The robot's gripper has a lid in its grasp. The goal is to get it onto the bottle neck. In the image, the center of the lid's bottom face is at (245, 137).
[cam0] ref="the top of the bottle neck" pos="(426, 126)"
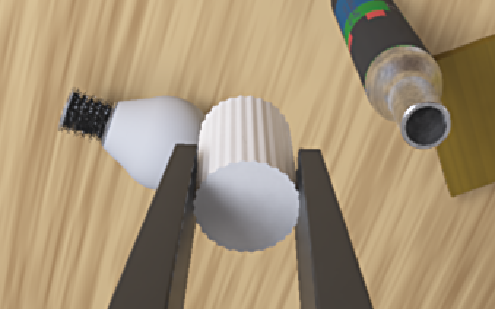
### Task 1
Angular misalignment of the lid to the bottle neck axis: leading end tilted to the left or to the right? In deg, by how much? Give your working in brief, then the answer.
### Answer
Leading end at (245, 137)
20 mm back along its center line: (246, 185)
If it were straight, that would be at (245, 183)
The difference has a component of 0.4 px to the right
At about 5.55 px/mm, that's 0.4 / 5.55 = 0.1 mm
Its tail end leans asin(0.1 / 20) = 0° that way
Answer: 0 degrees
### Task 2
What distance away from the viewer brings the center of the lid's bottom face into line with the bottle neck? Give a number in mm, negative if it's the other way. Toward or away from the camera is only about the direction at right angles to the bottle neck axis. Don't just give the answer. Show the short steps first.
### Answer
Leading end at (245, 137), bottle neck at (426, 126)
Gap along the axis ≈ 10.0 mm
Pushed straight on, it lands at (245, 118)
Its miss has a component of 56.5 px toward the viewer
Scale that way ≈ 4.23 px/mm
Offset = 56.5 / 4.23 = 13.4 mm
Answer: 13.4
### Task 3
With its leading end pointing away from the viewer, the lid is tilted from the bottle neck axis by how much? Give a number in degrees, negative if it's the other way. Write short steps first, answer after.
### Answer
If it were straight, the lid would be seen about 24° from end-on
It's seen about 26° from end-on
Its tail end leans 26 - 24 = 2° away from the viewer, so its leading end points toward the viewer
Answer: -2
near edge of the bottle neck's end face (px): (421, 103)
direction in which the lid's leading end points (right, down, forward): [-0.02, -0.36, 0.93]
